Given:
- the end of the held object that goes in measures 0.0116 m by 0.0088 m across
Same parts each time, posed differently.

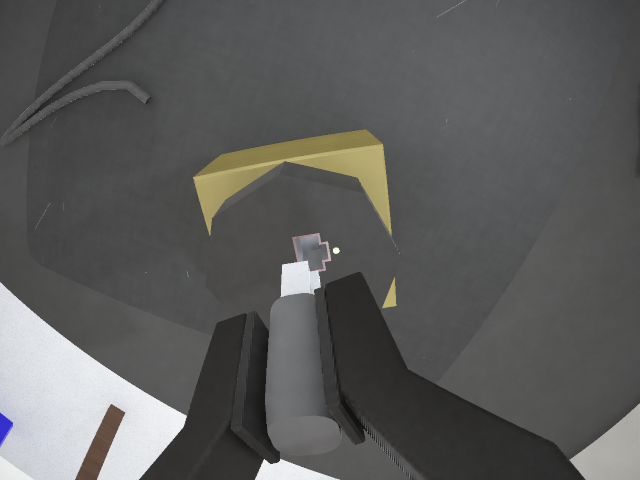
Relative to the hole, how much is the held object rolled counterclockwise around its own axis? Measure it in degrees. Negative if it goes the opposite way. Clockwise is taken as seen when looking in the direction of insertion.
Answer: -1
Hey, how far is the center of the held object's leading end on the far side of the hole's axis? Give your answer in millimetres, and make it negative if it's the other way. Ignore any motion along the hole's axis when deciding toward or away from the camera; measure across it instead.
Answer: -2.9
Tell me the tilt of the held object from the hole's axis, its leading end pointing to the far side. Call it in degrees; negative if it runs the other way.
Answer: -1
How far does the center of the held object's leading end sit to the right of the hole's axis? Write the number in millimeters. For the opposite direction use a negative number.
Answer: -2.7
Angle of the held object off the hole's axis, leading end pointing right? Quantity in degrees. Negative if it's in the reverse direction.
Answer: -3
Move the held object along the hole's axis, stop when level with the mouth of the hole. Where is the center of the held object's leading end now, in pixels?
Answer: [301, 245]
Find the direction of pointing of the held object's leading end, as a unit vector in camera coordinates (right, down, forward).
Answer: [-0.07, -0.44, 0.90]

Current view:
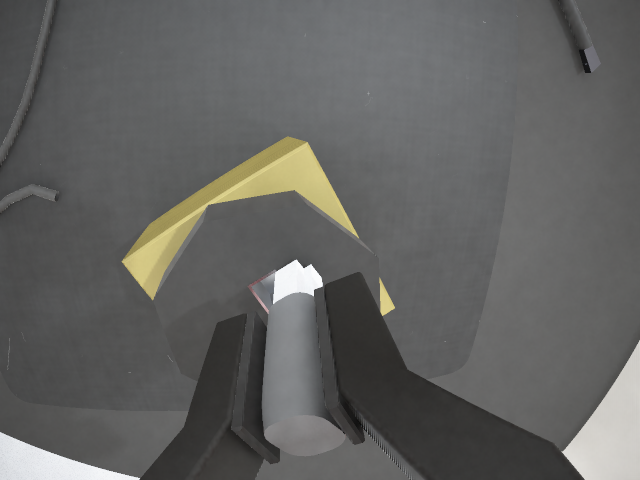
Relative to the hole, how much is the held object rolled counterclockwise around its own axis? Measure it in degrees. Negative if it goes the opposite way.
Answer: 6
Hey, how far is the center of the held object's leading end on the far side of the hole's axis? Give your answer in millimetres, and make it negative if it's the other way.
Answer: -2.8
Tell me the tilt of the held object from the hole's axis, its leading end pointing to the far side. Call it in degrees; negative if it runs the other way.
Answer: -4
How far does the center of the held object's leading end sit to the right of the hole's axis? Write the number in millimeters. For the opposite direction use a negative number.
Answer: 7.3
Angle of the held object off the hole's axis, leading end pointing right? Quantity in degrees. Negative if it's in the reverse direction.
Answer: 11
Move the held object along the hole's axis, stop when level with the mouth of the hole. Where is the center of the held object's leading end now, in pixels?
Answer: [298, 279]
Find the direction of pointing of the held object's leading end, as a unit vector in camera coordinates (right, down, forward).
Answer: [-0.07, -0.44, 0.90]

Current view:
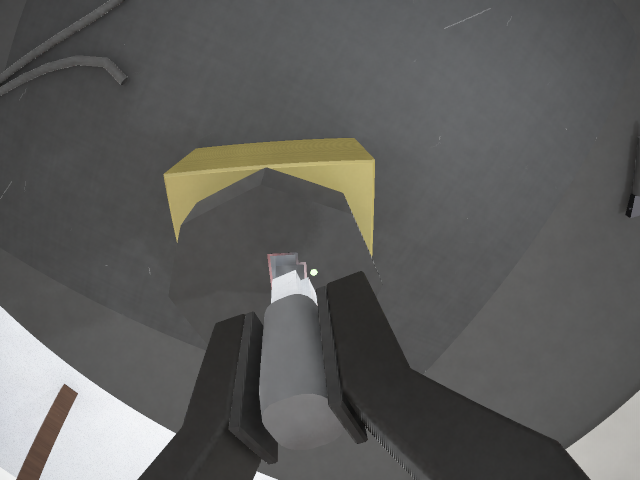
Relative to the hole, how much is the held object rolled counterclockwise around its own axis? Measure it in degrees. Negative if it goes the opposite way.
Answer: 20
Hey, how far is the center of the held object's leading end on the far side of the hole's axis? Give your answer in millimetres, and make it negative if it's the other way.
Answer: -0.5
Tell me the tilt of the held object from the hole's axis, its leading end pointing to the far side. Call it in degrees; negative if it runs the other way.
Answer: 9
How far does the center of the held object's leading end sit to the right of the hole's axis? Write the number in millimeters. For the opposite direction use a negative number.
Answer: 2.5
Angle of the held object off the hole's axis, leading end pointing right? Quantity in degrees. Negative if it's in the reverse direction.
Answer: -1
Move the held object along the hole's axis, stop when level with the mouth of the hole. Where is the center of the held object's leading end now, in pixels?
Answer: [292, 272]
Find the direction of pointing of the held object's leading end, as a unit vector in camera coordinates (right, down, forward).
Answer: [-0.11, -0.29, 0.95]

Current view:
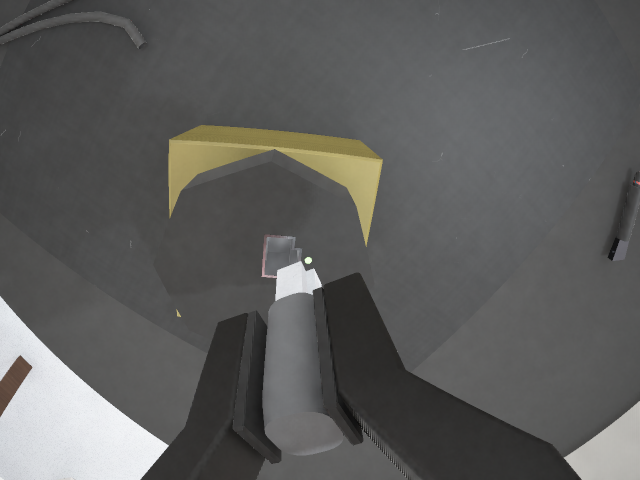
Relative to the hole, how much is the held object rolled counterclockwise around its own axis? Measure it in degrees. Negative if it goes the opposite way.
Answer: 29
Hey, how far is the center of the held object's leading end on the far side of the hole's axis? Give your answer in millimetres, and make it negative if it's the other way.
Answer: 2.4
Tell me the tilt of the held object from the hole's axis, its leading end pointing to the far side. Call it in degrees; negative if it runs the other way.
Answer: 0
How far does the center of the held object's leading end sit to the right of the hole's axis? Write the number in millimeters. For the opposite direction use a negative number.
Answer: 5.6
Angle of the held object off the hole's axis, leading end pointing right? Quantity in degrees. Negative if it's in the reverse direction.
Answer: 0
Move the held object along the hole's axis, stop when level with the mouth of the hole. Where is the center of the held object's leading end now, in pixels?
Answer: [297, 265]
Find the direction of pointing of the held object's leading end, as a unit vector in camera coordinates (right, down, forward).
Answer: [-0.08, -0.41, 0.91]

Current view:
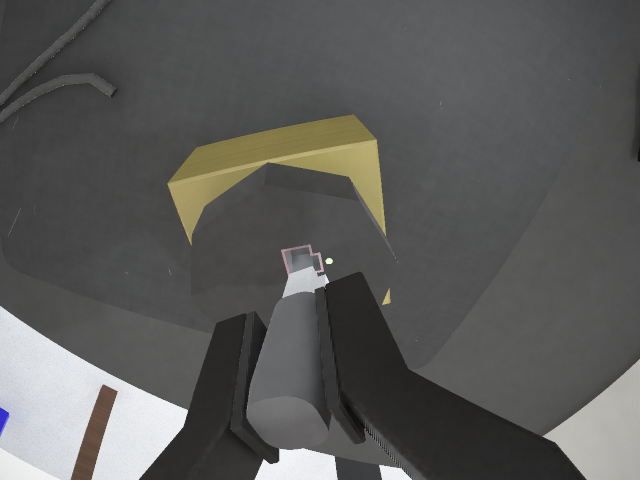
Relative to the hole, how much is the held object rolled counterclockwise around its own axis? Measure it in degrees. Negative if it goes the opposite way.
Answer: 12
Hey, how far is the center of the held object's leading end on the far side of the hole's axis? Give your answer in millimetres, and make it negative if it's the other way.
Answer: -1.4
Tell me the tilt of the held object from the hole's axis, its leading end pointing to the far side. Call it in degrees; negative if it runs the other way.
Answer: 13
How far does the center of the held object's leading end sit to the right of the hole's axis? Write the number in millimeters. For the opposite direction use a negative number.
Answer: 2.1
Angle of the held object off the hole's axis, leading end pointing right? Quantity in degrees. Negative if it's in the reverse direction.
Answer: 7
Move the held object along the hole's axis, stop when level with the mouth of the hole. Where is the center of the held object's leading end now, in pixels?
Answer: [307, 261]
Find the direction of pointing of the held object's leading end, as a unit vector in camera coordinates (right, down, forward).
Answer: [0.04, -0.32, 0.95]

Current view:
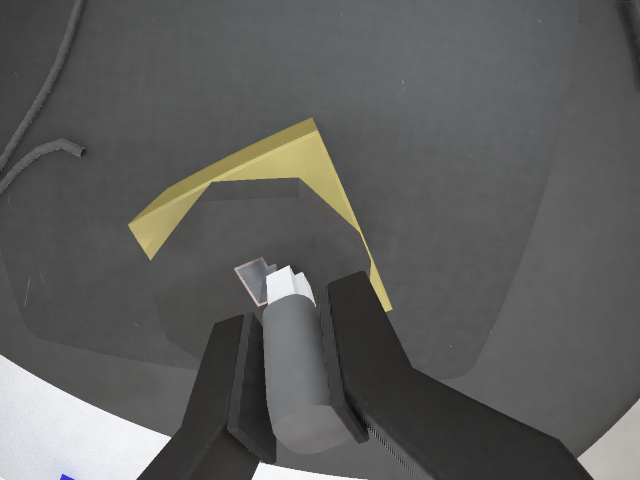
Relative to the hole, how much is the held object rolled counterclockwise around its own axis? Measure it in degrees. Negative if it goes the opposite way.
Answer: 0
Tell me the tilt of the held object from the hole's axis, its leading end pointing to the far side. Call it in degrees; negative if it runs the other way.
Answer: 4
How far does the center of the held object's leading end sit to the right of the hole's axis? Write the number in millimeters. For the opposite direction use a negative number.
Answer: 7.5
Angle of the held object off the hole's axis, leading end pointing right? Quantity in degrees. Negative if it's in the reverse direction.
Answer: -5
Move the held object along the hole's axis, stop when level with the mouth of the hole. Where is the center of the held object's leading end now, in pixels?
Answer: [287, 283]
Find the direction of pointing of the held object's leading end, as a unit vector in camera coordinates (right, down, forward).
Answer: [-0.17, -0.37, 0.91]

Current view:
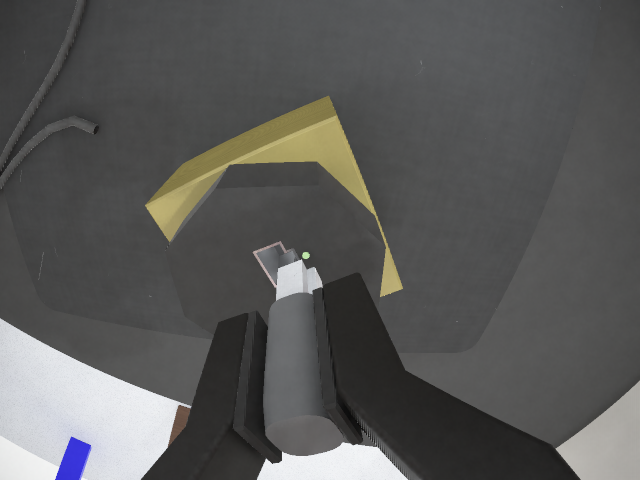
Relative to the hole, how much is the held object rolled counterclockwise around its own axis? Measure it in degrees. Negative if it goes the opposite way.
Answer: -1
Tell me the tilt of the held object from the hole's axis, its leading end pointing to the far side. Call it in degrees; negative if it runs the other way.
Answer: 5
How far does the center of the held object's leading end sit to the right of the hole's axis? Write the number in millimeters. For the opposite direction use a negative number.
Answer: 6.0
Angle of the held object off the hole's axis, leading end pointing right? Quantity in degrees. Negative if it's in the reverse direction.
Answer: -2
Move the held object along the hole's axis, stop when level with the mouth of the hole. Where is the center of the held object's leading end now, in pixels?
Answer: [299, 266]
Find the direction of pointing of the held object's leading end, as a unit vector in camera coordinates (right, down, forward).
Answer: [-0.07, -0.44, 0.90]

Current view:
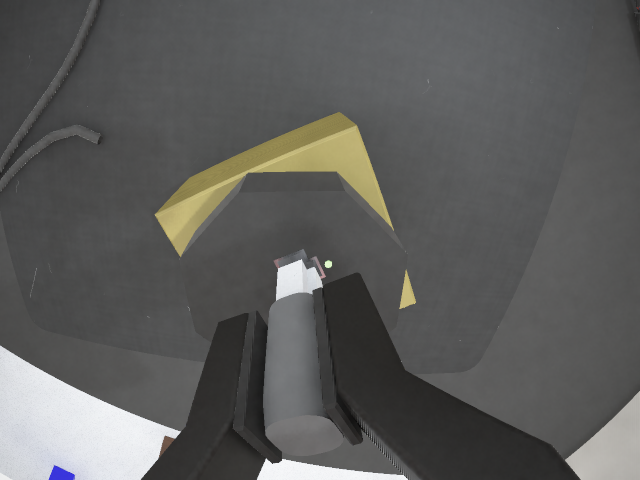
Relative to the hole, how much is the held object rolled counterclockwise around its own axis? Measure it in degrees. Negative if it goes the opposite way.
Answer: 0
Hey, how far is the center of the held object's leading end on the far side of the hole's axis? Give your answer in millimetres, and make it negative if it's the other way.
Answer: 0.0
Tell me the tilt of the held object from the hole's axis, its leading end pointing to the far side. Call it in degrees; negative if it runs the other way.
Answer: 0
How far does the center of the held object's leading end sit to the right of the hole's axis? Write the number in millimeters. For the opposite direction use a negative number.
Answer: 0.0
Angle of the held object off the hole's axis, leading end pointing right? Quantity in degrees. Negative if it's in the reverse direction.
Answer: 0
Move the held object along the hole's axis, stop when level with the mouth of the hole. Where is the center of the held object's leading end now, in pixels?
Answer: [298, 275]
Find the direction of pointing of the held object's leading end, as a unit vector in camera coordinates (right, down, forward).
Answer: [-0.07, -0.44, 0.90]
